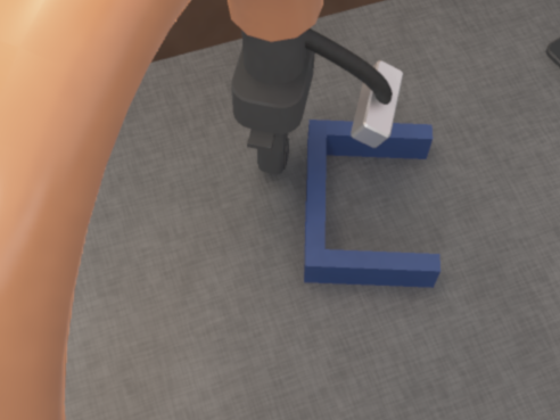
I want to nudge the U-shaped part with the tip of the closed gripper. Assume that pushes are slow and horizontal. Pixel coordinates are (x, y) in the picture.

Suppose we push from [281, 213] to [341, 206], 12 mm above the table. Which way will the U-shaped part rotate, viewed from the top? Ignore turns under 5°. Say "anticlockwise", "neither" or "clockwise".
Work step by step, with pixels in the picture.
In the picture, it goes mostly right.
The center of mass is at [351, 200].
The push's line passes through the center of mass.
Pushing right, through the center of mass, slides it with almost no turn.
Answer: neither
